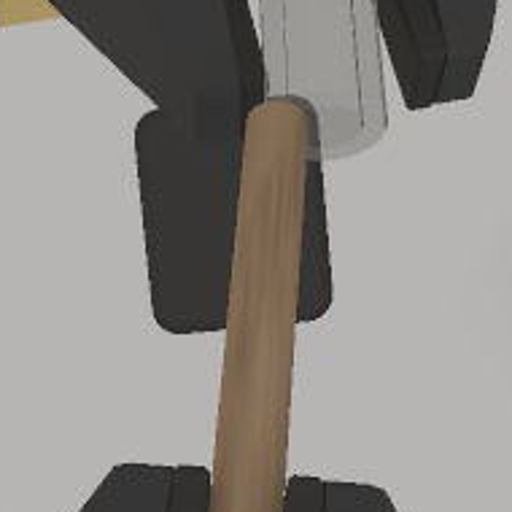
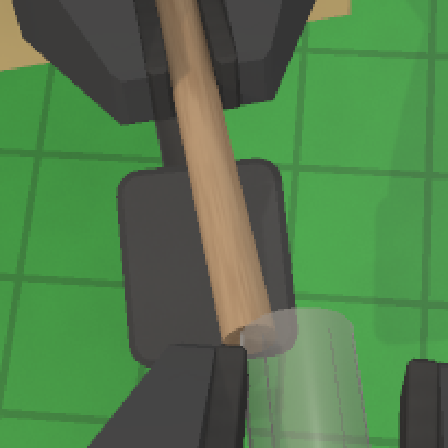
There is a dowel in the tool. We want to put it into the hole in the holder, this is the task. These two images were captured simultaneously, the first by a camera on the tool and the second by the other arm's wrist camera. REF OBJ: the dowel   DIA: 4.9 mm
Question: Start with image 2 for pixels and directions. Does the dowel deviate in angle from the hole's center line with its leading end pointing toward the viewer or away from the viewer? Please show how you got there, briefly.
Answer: Leading end at [250, 340]
30 mm back along its center line: [198, 107]
If it were straight, that would be at [228, 83]
The difference has a component of 18.3 px away from the viewer
At about 6.03 px/mm, that's 18.3 / 6.03 = 3.0 mm
Its back end leans asin(3.0 / 30) = 6° that way, so its leading end points toward the viewer
Answer: Toward
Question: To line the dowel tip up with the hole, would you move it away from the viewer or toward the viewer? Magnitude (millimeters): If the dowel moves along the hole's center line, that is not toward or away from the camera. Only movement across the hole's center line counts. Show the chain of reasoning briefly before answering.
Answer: Leading end at [250, 340], hole at [296, 333]
Gap along the axis ≈ 0.7 mm
Pushed straight in, it lands at [250, 347]
Its miss has a component of 9.3 px away from the viewer
Scale that way ≈ 4.97 px/mm
Offset = 9.3 / 4.97 = 1.9 mm
Answer: 1.9 mm toward
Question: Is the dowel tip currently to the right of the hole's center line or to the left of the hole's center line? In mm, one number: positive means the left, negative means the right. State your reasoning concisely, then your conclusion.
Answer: Leading end at [250, 340], hole at [296, 333]
Gap along the axis ≈ 0.7 mm
Pushed straight in, it lands at [250, 347]
Its miss has a component of 46.9 px to the left
Scale that way ≈ 11.38 px/mm
Offset = 46.9 / 11.38 = 4.1 mm
Answer: 4.1
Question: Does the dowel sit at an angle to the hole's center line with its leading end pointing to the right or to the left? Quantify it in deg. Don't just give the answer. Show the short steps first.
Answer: Leading end at [250, 340]
30 mm back along its center line: [198, 107]
If it were straight, that would be at [228, 83]
The difference has a component of 32.1 px to the left
At about 9.4 px/mm, that's 32.1 / 9.4 = 3.4 mm
Its back end leans asin(3.4 / 30) = 7° that way, so its leading end points to the right
Answer: 7° right
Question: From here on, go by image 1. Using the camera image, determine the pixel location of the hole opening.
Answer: [326, 127]
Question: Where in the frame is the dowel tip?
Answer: [277, 122]
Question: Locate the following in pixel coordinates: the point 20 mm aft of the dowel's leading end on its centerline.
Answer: [260, 336]
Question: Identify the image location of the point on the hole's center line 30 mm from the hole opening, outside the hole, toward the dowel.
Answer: [352, 481]
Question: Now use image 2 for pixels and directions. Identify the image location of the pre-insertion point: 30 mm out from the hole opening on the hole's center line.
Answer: [266, 73]
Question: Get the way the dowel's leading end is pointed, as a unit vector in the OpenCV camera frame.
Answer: [0.18, 0.76, -0.63]
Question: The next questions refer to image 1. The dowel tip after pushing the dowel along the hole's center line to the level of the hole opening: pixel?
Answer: [277, 114]
